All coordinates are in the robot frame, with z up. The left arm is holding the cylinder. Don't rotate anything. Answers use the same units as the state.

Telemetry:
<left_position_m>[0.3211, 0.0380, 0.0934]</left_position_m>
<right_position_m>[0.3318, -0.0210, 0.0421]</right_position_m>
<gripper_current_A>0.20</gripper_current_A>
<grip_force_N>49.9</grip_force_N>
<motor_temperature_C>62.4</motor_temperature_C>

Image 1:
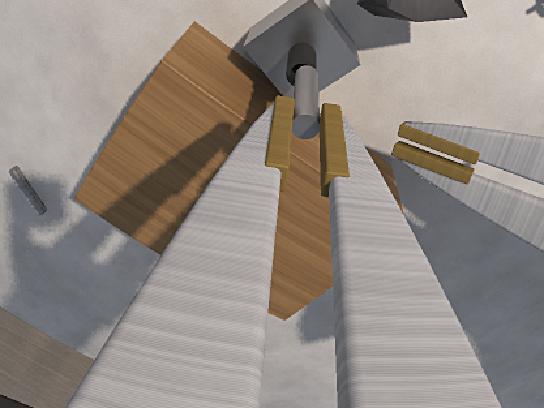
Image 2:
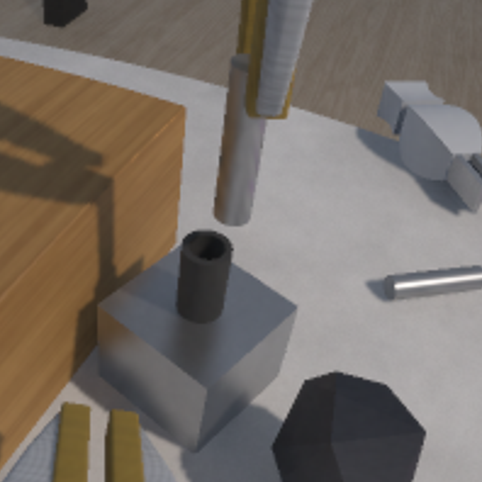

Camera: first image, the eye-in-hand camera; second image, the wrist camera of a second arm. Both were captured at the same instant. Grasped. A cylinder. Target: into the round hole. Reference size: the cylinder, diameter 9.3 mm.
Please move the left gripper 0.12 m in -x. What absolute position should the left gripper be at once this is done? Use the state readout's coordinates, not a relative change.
[0.2011, 0.0380, 0.0934]
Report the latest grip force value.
49.9 N
